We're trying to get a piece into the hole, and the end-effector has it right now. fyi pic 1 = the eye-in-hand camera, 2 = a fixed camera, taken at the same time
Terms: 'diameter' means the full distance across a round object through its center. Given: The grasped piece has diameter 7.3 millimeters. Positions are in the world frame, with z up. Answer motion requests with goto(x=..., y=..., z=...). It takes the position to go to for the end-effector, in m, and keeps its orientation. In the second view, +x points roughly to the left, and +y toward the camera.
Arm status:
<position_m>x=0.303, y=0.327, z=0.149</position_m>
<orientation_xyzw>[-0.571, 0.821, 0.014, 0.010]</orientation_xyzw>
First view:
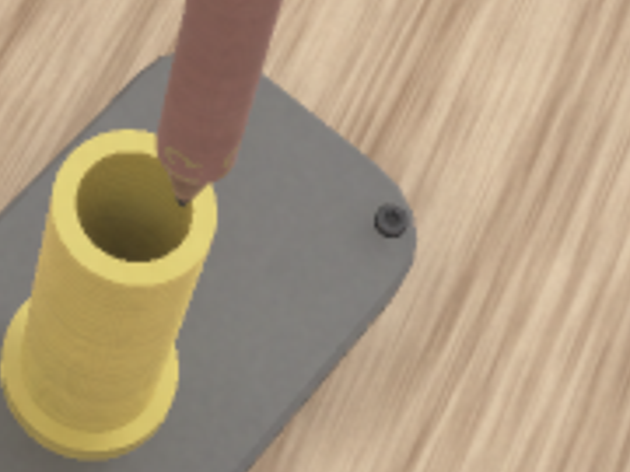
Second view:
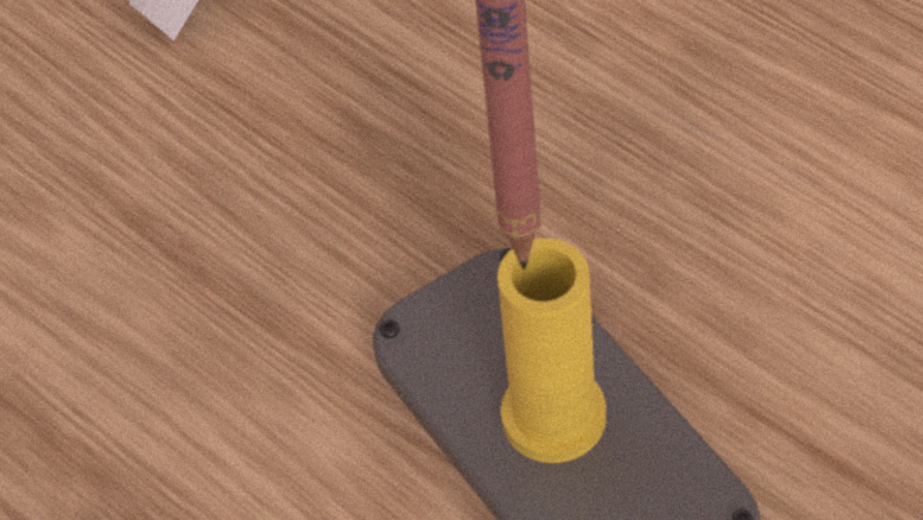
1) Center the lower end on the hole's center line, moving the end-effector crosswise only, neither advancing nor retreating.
goto(x=0.299, y=0.324, z=0.149)
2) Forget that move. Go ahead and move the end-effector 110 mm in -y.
goto(x=0.303, y=0.217, z=0.149)
